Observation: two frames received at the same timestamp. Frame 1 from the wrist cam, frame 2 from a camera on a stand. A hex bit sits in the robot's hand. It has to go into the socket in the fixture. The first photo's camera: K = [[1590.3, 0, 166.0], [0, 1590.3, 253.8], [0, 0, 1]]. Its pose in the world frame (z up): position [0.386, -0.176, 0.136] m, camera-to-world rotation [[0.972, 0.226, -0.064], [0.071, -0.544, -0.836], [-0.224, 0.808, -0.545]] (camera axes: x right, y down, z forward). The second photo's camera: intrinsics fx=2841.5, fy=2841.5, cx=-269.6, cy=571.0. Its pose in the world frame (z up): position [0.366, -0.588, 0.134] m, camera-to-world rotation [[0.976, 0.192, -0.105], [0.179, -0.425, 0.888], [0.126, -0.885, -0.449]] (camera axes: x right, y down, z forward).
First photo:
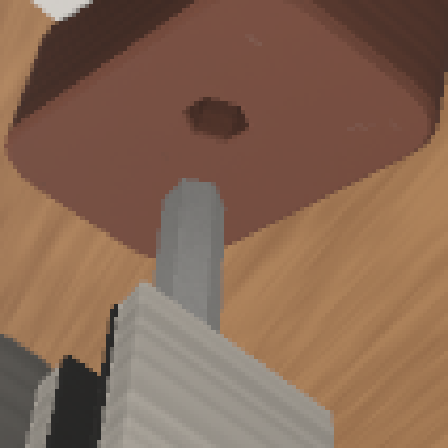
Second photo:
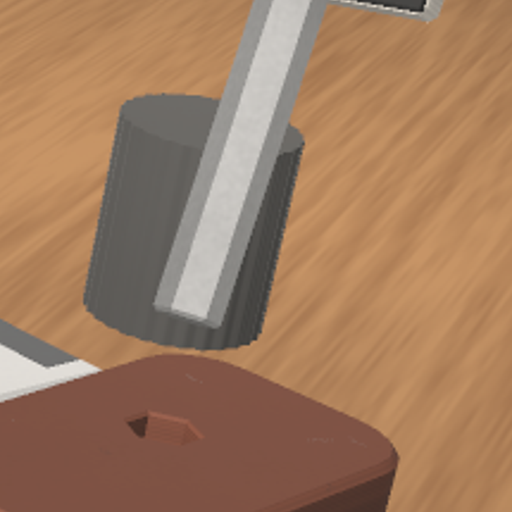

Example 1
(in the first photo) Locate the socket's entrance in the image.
(217, 120)
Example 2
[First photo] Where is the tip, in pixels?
(194, 202)
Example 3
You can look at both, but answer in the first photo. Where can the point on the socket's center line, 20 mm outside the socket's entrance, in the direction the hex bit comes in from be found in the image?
(179, 262)
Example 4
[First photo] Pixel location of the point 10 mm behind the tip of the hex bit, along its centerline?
(190, 250)
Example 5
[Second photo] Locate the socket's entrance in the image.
(163, 428)
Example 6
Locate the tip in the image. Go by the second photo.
(185, 319)
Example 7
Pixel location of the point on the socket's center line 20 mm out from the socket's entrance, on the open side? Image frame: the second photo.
(203, 242)
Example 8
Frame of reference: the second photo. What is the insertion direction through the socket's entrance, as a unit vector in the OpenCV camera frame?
[-0.13, 0.88, 0.45]
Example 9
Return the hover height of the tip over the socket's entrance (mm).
12
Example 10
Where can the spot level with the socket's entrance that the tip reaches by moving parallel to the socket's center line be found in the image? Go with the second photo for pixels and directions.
(162, 427)
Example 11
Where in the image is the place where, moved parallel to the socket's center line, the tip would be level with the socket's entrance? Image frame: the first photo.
(216, 120)
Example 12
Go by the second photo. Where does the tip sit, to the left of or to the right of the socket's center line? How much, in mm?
0 mm
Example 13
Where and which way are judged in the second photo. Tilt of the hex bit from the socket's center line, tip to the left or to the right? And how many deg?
6° left
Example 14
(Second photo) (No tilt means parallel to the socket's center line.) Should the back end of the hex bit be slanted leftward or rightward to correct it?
It should be slanted leftward.
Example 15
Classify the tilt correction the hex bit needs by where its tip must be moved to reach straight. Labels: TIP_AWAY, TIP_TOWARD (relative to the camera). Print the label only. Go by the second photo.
TIP_AWAY
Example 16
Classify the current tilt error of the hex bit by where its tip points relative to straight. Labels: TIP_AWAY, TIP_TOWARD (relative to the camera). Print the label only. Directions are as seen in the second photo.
TIP_TOWARD
